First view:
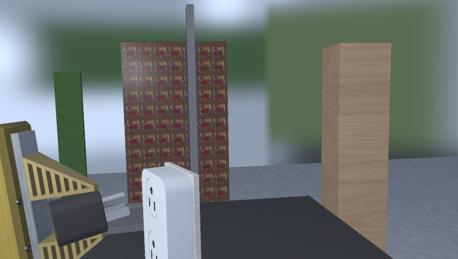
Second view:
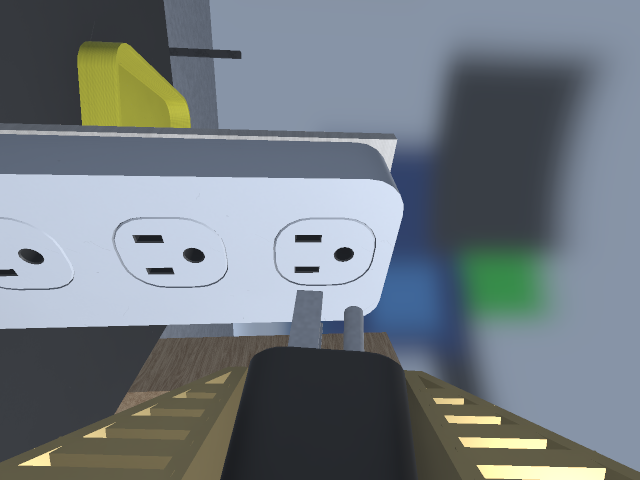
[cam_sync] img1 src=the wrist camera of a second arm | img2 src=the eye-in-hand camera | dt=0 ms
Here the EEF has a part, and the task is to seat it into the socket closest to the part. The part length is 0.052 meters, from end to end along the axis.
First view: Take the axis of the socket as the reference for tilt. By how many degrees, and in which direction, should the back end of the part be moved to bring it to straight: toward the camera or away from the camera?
3°, toward the camera
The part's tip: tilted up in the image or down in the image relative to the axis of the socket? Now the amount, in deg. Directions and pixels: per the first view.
up, 8°
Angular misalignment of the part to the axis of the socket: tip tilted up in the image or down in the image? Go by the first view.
up
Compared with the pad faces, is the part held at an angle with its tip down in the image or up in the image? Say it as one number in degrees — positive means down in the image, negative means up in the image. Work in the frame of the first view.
-3
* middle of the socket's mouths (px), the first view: (151, 197)
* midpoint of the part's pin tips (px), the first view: (126, 202)
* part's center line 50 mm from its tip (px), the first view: (56, 223)
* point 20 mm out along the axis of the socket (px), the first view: (126, 201)
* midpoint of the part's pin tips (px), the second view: (330, 309)
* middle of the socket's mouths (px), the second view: (324, 254)
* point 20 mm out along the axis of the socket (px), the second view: (330, 308)
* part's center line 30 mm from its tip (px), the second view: (322, 437)
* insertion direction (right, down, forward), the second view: [-0.07, -0.66, 0.75]
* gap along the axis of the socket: 20.1 mm
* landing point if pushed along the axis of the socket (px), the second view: (324, 255)
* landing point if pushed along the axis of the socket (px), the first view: (151, 197)
